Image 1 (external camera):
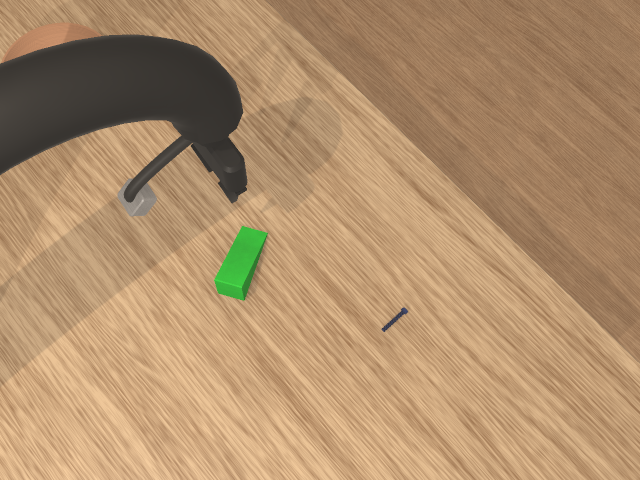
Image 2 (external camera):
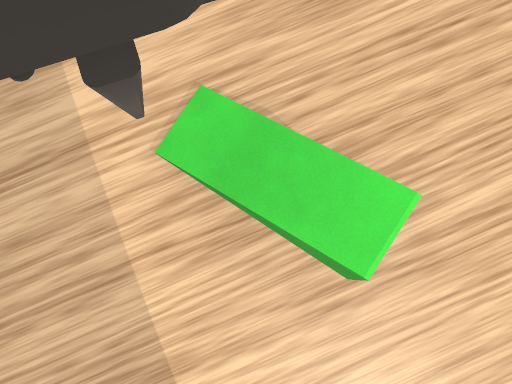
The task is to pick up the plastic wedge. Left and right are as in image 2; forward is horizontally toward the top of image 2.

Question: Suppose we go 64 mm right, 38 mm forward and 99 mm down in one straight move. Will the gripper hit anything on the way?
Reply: Yes.
